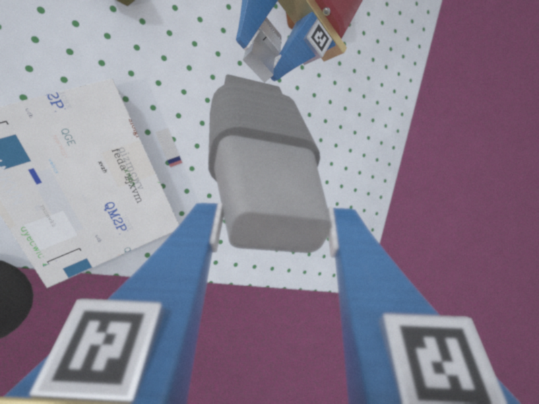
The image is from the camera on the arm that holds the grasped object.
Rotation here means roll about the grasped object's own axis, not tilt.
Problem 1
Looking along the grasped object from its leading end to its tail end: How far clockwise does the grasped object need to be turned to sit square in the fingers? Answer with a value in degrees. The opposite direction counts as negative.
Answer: 15
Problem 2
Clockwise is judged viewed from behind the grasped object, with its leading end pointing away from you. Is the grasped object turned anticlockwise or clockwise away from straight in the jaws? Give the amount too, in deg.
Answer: Clockwise, 15°
